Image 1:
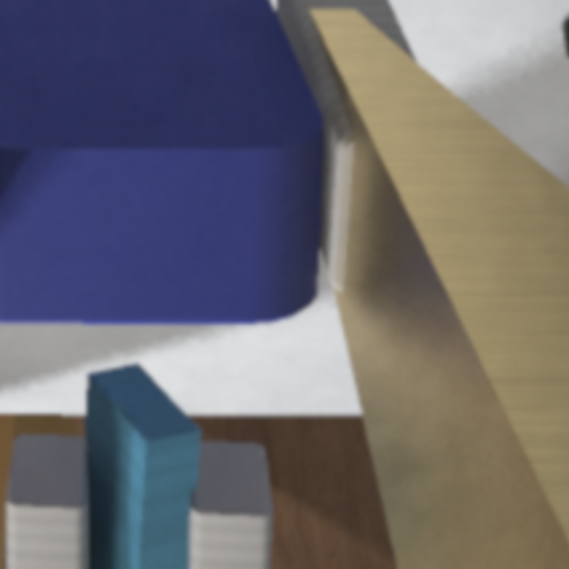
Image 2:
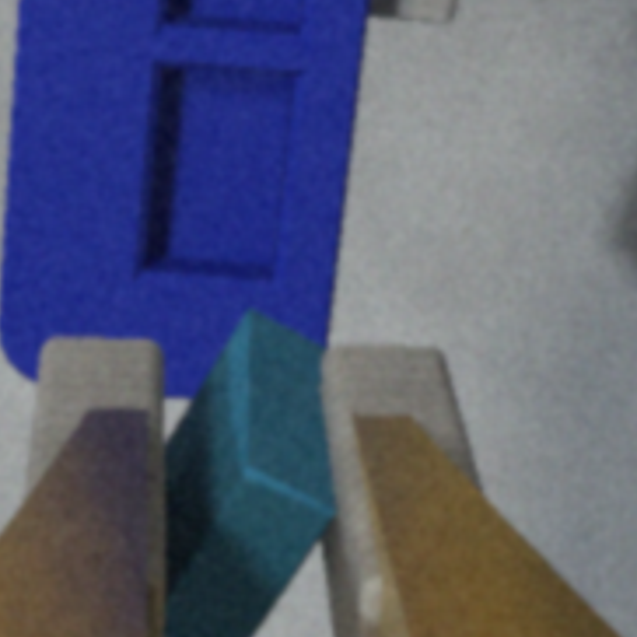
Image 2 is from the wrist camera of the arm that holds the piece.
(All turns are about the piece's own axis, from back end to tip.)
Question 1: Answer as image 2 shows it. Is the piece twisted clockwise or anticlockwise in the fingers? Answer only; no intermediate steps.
clockwise
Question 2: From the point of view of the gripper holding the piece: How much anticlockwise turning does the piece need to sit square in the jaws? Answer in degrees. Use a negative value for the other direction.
27.6
